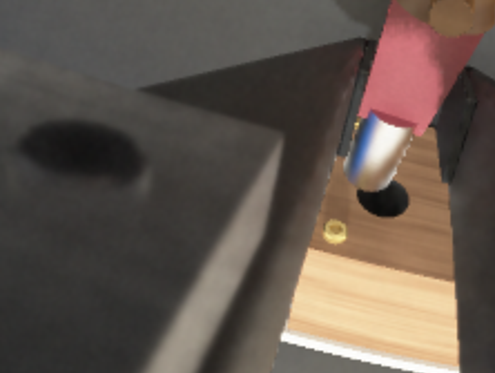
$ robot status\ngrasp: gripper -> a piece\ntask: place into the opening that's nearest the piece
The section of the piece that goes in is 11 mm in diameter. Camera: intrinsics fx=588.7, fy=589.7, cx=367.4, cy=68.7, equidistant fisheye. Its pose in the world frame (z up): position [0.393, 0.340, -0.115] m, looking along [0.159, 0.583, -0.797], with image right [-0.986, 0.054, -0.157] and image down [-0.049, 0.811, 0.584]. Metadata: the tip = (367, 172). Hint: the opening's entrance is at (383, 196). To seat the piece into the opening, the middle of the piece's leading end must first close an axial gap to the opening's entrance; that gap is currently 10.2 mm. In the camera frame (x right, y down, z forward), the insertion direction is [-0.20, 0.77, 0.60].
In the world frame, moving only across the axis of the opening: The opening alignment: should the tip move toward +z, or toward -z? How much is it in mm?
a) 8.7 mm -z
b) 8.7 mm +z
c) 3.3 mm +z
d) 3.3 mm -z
d
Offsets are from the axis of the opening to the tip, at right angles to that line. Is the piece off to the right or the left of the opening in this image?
The left
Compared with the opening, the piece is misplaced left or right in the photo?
Left
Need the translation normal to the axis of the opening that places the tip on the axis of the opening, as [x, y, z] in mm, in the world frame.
[-5.3, 1.4, -3.3]
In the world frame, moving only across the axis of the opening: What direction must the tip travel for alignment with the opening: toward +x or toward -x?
-x
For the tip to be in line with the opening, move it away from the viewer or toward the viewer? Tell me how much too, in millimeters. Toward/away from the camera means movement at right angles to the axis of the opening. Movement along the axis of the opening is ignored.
away, 3.7 mm
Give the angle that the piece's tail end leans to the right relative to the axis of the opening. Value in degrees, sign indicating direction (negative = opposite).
5
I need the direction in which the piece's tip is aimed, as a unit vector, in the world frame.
[0.34, 0.94, -0.02]
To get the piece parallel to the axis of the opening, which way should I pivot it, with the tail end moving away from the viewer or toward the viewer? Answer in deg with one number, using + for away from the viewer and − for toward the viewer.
1
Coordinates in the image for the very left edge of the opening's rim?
(357, 188)
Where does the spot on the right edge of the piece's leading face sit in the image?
(389, 180)
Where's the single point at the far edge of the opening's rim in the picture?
(389, 177)
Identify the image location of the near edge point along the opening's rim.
(377, 216)
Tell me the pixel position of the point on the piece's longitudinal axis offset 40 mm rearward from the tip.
(430, 28)
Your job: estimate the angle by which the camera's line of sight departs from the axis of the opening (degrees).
41°
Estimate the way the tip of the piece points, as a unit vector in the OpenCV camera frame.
[-0.28, 0.73, 0.62]
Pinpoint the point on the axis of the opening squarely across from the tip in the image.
(393, 167)
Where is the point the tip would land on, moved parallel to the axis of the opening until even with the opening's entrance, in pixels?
(358, 201)
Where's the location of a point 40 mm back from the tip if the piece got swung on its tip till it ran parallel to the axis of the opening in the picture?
(412, 20)
